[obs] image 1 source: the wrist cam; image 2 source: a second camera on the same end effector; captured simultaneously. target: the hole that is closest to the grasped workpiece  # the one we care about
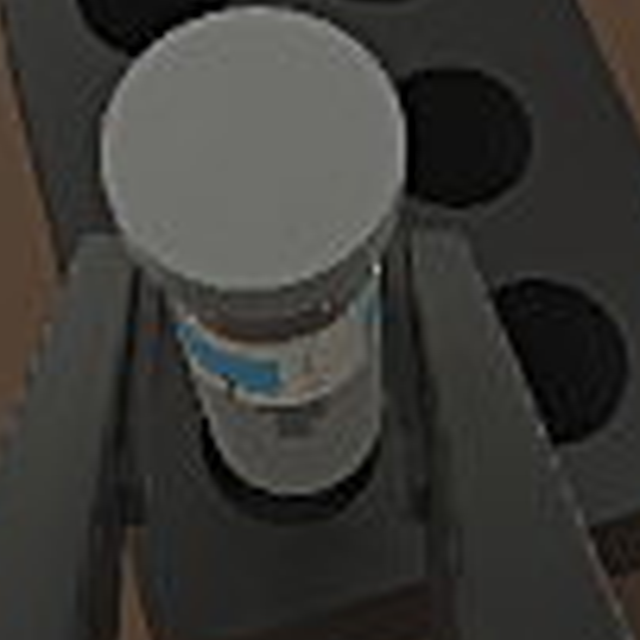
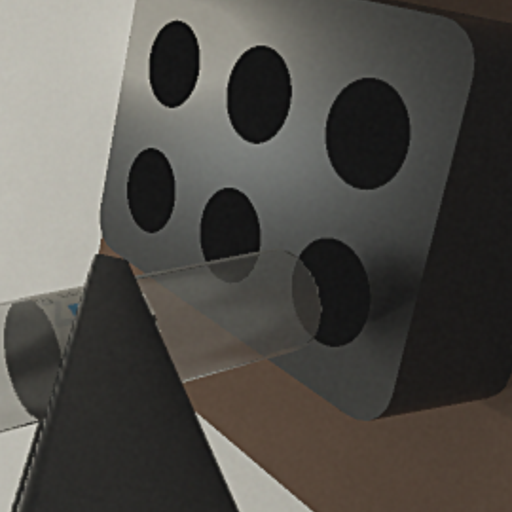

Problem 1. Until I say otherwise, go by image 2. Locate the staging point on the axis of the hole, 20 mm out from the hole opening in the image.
[238, 299]
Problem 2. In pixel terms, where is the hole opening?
[329, 292]
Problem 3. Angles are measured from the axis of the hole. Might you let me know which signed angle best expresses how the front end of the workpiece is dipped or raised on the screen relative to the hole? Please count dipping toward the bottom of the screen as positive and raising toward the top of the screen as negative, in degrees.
-6°
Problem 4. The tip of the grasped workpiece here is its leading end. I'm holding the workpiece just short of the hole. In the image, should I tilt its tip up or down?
Down
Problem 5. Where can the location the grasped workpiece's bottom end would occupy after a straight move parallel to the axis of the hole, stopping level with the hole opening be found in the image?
[332, 294]
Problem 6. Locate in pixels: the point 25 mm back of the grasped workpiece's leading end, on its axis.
[165, 327]
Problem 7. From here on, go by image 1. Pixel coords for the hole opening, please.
[290, 435]
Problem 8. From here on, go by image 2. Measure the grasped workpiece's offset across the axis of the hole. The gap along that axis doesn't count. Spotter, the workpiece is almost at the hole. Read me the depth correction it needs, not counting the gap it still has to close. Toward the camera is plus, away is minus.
-0.7 mm
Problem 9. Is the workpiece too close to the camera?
Yes.
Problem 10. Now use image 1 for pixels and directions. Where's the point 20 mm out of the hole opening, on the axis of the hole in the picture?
[298, 363]
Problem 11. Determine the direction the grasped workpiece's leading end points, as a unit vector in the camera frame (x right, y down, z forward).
[0.03, 0.51, 0.86]
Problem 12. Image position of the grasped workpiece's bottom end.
[295, 408]
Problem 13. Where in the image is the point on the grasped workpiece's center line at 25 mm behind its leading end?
[283, 329]
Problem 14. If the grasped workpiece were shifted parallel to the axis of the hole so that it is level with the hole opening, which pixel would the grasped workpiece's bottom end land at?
[292, 443]
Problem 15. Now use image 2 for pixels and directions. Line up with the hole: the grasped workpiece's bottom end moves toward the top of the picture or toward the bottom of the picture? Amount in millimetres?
0.5 mm up
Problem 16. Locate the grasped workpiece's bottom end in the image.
[287, 298]
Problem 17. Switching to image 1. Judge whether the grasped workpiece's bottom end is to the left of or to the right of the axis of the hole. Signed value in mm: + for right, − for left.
+0.2
